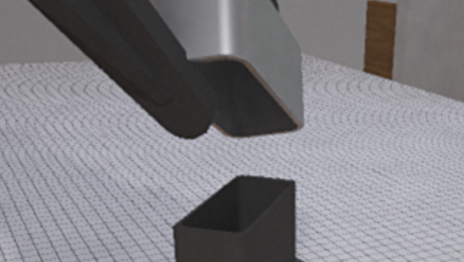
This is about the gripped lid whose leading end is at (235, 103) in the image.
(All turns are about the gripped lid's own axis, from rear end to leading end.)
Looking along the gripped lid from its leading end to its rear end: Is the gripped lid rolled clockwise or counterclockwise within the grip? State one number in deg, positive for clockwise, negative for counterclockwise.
15
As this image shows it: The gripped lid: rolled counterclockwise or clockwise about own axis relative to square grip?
clockwise
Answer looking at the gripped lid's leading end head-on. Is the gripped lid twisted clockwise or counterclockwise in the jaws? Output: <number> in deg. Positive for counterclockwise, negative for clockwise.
-15
